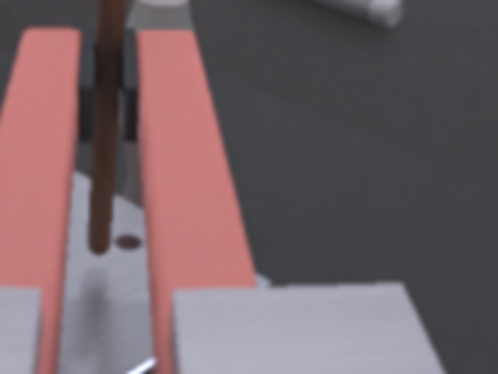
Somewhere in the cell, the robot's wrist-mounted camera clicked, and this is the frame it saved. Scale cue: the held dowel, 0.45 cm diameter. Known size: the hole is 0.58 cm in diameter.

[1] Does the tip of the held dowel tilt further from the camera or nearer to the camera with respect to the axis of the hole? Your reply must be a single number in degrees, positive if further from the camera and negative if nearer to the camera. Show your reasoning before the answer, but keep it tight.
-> Tip at [98, 253]
30 mm back along its center line: [106, 112]
If it were straight, that would be at [105, 109]
The difference has a component of 2.9 px nearer to the camera
At about 2.65 px/mm, that's 2.9 / 2.65 = 1.1 mm
Its tail end leans asin(1.1 / 30) = 2° that way, so its tip points further from the camera
Answer: 2
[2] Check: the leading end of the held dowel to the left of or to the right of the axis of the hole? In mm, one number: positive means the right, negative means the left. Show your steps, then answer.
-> Tip at [98, 253], hole at [128, 242]
Gap along the axis ≈ 3.8 mm
Pushed straight in, it lands at [97, 269]
Its miss has a component of 28.8 px to the left
Scale that way ≈ 5.2 px/mm
Offset = 28.8 / 5.2 = 5.5 mm
Answer: -5.5
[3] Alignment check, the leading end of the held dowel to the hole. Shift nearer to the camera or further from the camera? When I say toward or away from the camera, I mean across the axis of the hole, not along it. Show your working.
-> Tip at [98, 253], hole at [128, 242]
Gap along the axis ≈ 3.8 mm
Pushed straight in, it lands at [97, 269]
Its miss has a component of 29.1 px nearer to the camera
Scale that way ≈ 3.02 px/mm
Offset = 29.1 / 3.02 = 9.6 mm
Answer: further
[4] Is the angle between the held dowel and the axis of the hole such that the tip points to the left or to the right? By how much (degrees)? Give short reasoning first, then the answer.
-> Tip at [98, 253]
30 mm back along its center line: [106, 112]
If it were straight, that would be at [105, 109]
The difference has a component of 0.8 px to the right
At about 5.9 px/mm, that's 0.8 / 5.9 = 0.1 mm
Its tail end leans asin(0.1 / 30) = 0° that way
Answer: 0°
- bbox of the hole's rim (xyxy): [113, 234, 142, 250]
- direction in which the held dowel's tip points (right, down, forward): [-0.05, 0.90, 0.44]
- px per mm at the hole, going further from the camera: 2.9
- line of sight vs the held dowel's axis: 52°
